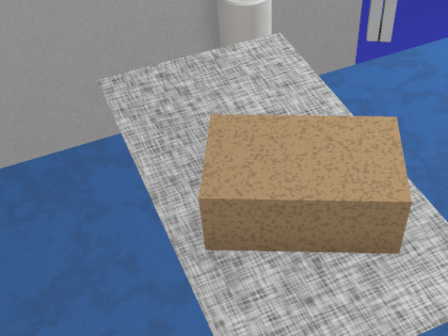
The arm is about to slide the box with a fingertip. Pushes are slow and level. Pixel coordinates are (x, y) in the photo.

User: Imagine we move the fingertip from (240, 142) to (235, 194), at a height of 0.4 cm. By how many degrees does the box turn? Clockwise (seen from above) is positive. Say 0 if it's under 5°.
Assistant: -21
